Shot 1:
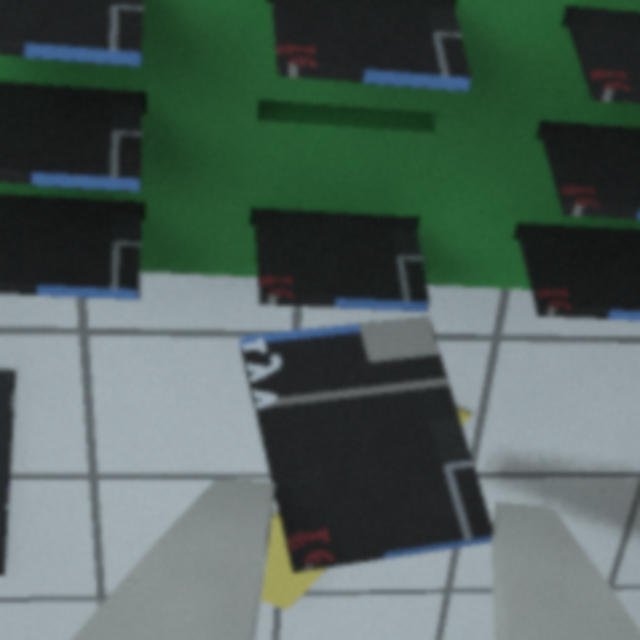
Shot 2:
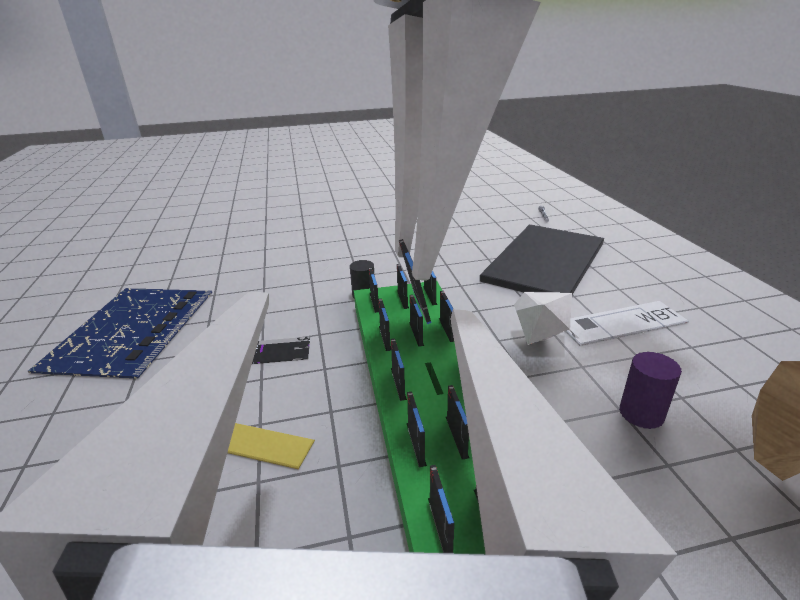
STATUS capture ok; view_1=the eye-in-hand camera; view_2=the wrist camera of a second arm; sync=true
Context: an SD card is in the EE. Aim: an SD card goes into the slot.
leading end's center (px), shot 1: x=335, y=329
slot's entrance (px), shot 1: x=348, y=116
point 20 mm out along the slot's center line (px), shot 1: x=360, y=201
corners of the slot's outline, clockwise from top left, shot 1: x=258, y=99, x=438, y=112, x=434, y=132, x=256, y=120
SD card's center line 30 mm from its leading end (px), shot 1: x=391, y=539
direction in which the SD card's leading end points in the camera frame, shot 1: [-0.26, -0.86, 0.43]
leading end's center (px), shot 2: x=422, y=306
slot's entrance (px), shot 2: x=433, y=377
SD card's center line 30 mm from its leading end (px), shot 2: x=408, y=258
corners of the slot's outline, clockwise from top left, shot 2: x=424, y=363, x=430, y=362, x=443, y=394, x=436, y=395
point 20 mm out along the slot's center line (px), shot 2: x=434, y=346
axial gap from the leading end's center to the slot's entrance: 41 mm
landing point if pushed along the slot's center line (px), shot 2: x=422, y=374
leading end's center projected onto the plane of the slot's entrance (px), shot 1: x=314, y=143
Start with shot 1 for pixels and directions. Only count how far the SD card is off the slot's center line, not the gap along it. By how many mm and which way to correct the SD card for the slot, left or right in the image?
5 mm right
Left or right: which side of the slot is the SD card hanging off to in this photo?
left
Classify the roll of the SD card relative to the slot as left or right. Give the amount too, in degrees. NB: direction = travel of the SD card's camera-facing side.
left, 1°
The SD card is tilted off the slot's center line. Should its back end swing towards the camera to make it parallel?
yes
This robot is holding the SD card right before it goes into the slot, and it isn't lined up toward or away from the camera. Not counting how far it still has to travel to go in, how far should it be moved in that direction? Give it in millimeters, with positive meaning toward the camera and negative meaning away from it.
+4 mm
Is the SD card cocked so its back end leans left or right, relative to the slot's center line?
right
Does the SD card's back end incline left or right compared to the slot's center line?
right
